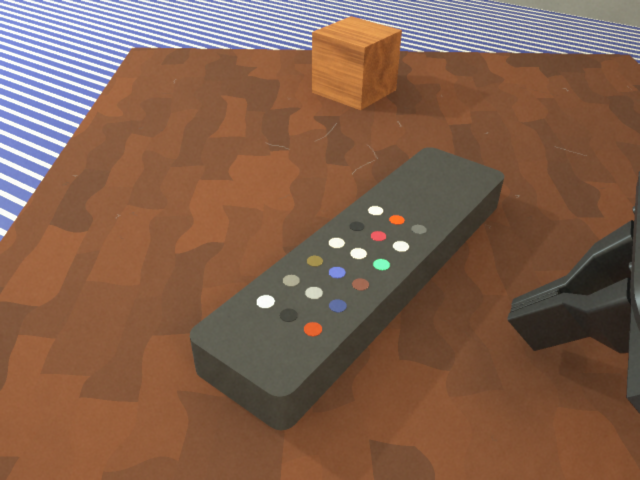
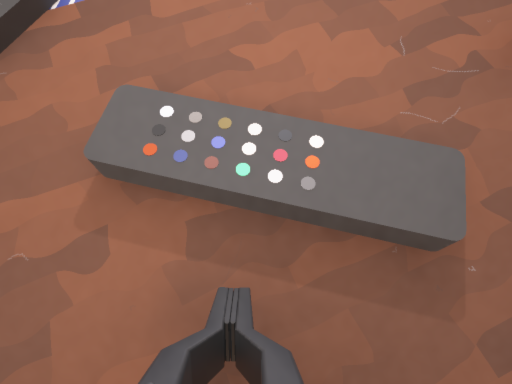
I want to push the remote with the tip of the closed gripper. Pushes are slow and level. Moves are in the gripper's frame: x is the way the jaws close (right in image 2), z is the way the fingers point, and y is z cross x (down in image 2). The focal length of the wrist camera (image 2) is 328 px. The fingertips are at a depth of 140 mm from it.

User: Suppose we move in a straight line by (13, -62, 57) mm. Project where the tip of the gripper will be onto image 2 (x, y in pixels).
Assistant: (264, 139)

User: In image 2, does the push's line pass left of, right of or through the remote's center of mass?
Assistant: Left of it

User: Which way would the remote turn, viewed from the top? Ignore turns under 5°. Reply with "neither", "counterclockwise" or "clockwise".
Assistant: clockwise
